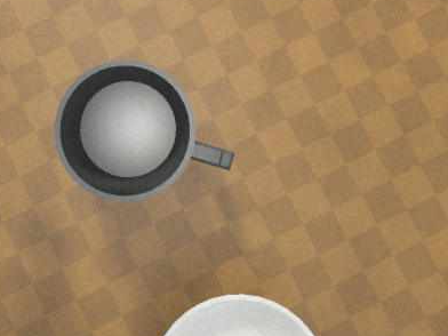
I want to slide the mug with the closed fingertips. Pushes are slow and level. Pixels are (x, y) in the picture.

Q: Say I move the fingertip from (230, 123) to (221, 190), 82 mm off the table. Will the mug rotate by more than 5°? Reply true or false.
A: true

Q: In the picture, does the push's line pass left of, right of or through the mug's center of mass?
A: Right of it

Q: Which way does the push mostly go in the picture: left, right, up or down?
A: down
